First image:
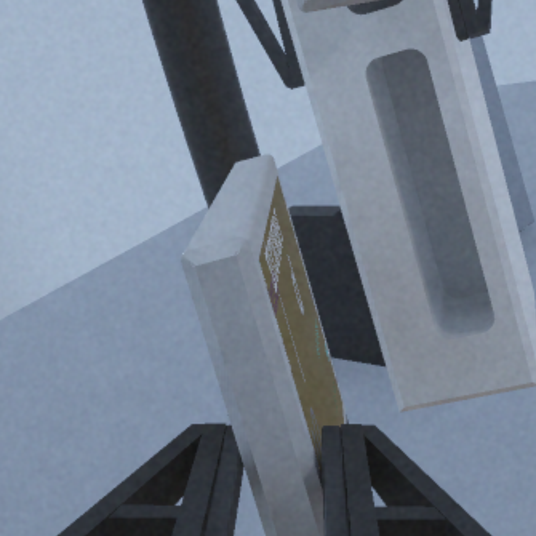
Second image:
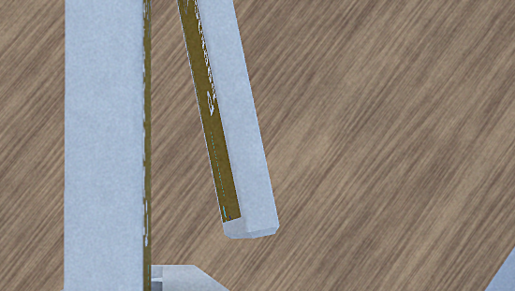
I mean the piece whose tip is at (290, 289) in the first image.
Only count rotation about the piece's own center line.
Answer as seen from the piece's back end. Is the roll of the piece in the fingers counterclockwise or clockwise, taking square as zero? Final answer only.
counterclockwise
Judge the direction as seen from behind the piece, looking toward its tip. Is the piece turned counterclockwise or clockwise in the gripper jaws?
counterclockwise
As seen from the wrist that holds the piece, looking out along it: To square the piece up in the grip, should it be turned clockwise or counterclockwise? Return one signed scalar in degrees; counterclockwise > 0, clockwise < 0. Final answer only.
-16
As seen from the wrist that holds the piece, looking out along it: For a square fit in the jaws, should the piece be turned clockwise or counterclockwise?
clockwise
